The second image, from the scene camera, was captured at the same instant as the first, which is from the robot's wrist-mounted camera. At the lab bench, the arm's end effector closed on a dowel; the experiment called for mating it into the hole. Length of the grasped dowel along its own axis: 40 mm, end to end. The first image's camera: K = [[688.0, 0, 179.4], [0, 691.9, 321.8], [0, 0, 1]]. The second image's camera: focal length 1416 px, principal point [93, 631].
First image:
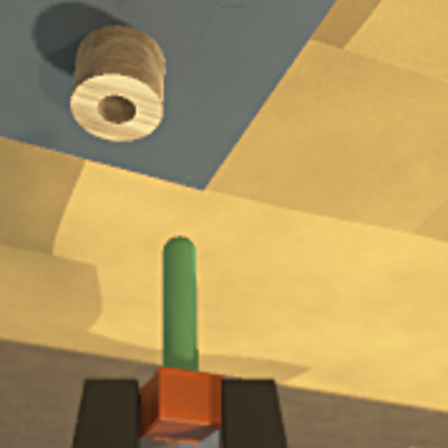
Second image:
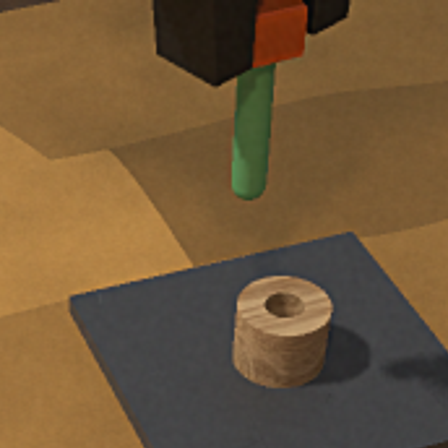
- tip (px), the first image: [179, 238]
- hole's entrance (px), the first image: [116, 109]
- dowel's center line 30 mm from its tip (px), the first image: [180, 379]
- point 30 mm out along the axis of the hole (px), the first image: [106, 222]
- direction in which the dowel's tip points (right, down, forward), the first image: [-0.01, -0.90, 0.44]
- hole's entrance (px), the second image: [284, 305]
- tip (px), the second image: [248, 197]
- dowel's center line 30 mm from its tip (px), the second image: [257, 50]
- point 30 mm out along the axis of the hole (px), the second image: [300, 183]
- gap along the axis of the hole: 33.3 mm
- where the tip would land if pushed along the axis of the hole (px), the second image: [235, 334]
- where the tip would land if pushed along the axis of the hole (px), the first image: [183, 111]

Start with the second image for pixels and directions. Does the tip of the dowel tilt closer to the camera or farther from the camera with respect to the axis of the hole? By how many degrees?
farther, 1°

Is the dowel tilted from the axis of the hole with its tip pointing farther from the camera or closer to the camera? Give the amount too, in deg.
farther, 1°
